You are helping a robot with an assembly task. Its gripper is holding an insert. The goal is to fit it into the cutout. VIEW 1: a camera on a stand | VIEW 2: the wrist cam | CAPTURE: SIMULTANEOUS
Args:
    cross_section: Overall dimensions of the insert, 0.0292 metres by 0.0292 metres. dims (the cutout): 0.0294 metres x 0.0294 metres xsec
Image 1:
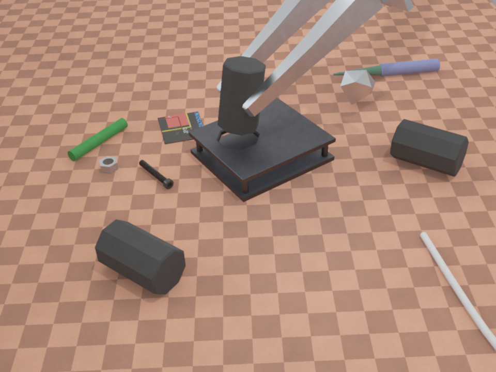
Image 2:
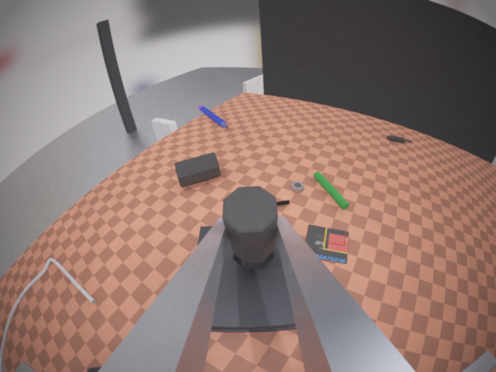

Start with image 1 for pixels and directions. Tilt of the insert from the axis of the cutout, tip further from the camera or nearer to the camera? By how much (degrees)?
nearer, 6°
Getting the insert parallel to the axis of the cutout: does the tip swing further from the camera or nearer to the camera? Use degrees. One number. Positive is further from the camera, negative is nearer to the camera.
6
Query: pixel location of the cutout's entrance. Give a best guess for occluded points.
(238, 137)
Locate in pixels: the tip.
(237, 126)
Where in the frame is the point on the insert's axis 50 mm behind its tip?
(244, 63)
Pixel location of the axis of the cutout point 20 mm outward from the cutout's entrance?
(237, 114)
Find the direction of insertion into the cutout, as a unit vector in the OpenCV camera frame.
[0.03, 0.78, 0.63]
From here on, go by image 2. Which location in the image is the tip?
(253, 244)
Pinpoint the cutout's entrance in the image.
(253, 251)
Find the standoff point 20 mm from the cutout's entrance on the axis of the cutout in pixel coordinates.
(252, 236)
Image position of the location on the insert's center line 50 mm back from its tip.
(249, 206)
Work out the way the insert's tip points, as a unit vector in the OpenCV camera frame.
[0.05, 0.63, 0.78]
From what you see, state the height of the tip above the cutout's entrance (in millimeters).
10 mm
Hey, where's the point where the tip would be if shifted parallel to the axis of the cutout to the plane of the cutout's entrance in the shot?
(253, 251)
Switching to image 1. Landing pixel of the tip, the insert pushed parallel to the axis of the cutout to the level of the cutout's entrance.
(238, 136)
